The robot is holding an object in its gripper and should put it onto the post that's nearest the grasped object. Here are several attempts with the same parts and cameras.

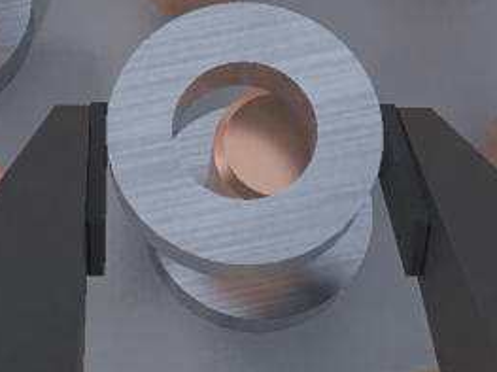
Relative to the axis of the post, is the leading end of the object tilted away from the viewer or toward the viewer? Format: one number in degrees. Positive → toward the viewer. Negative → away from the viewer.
-3
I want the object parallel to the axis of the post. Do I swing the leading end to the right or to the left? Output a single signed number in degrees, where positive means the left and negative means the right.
1
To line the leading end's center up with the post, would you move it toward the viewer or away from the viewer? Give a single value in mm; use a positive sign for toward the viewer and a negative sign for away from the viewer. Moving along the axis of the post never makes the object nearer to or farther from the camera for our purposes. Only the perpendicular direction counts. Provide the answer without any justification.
-4

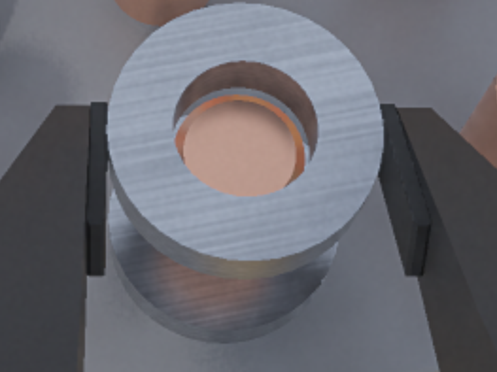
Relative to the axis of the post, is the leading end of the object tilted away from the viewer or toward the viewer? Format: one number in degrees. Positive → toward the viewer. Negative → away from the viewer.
0
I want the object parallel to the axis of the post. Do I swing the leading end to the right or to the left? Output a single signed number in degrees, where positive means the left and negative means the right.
0
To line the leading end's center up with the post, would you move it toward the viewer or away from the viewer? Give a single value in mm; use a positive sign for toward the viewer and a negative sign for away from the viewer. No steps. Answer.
0

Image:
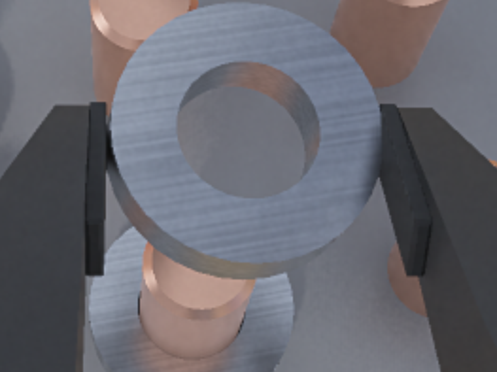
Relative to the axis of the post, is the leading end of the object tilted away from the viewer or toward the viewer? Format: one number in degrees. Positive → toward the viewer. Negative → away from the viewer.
0
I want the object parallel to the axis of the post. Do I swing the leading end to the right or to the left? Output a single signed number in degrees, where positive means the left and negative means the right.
-6
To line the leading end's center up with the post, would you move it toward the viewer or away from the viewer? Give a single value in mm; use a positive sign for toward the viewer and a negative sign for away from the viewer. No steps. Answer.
7

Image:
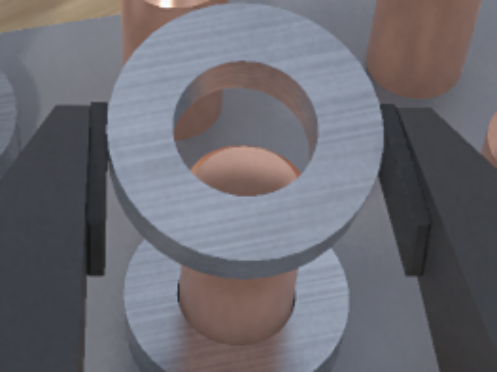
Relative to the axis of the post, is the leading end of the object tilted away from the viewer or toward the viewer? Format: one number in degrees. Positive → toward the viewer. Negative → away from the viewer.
-16
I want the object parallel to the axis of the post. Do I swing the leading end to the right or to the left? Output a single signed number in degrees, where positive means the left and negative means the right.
-3
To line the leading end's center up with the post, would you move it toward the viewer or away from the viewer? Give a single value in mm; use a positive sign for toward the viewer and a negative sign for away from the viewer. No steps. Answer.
-2
